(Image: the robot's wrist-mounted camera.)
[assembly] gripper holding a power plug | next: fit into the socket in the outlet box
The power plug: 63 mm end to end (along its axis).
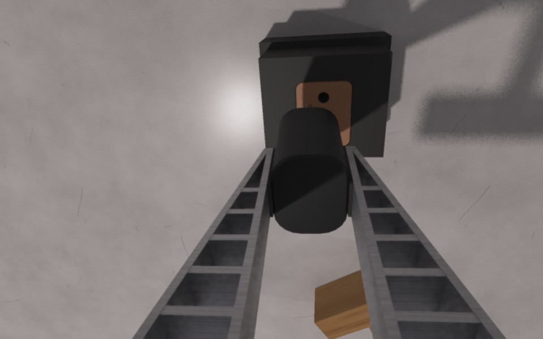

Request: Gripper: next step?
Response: Tilt the power plug's back end 3° left and 4° to the near side, pivoting on its tip. Move the power plug 7 mm right and 2 mm to the near side. Then push it straight in.
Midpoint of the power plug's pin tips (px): [308, 125]
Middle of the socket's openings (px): [323, 115]
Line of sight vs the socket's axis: 18°
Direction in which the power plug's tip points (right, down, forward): [0.08, -0.52, 0.85]
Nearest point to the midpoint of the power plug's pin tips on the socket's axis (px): [323, 122]
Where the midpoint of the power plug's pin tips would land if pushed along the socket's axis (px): [309, 118]
